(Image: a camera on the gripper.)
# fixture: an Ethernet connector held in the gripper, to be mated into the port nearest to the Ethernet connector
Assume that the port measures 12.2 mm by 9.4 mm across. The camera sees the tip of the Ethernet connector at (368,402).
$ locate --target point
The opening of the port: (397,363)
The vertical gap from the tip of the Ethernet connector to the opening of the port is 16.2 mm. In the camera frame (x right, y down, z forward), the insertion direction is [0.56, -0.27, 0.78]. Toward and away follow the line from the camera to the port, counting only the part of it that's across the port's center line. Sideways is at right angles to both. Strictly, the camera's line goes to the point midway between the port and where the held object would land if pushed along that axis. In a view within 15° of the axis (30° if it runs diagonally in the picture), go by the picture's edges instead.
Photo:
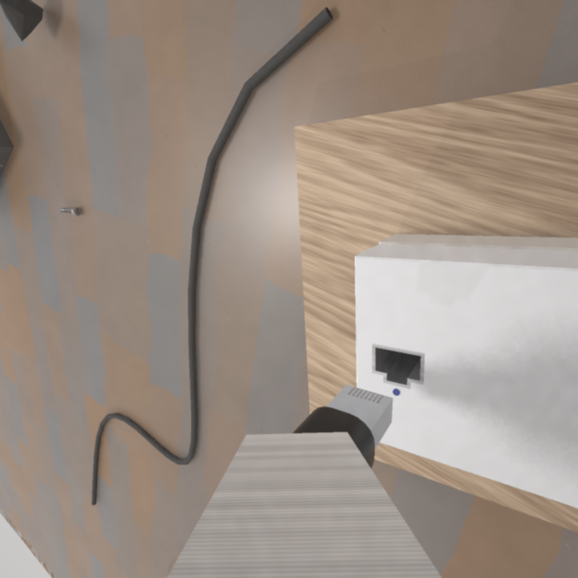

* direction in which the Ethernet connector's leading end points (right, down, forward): [0.56, -0.27, 0.78]
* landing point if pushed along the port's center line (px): (391,372)

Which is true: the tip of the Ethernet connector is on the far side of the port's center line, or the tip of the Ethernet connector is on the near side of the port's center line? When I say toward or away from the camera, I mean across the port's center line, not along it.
far side

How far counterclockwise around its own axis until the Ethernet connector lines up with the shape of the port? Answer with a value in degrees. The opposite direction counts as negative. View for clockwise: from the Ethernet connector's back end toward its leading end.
2
